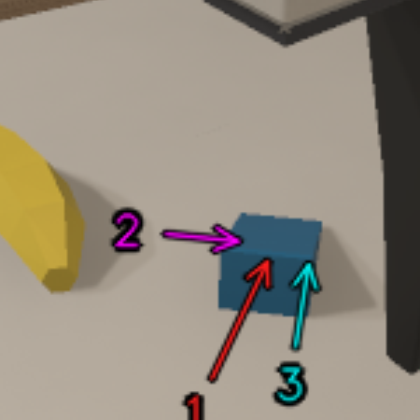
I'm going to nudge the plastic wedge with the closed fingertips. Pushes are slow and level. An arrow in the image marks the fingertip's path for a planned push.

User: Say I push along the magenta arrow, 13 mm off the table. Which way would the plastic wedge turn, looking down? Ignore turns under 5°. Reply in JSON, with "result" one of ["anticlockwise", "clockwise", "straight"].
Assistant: {"result": "straight"}

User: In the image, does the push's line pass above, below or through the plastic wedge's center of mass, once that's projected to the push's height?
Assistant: Through it

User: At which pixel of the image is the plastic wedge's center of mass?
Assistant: (271, 258)

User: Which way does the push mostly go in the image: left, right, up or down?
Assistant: right
